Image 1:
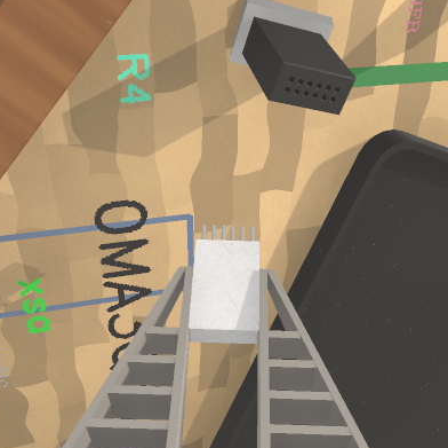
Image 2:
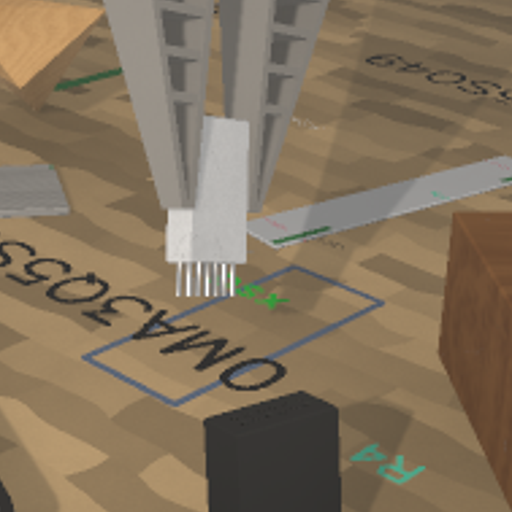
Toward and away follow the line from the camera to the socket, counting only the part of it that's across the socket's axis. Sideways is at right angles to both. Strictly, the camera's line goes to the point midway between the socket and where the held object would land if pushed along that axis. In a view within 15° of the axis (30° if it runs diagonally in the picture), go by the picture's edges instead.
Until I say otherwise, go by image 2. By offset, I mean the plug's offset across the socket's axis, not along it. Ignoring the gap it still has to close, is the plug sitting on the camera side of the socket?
No

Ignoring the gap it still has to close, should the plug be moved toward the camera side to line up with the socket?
Yes

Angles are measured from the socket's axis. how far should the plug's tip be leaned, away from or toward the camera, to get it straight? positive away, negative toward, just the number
+16°

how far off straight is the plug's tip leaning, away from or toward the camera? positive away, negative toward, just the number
-16°

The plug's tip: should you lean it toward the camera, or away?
away

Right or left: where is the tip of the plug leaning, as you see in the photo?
left

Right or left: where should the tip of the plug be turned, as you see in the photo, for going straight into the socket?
right

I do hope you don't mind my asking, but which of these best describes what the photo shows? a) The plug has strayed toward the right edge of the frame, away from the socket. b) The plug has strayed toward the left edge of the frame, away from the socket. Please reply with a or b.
b
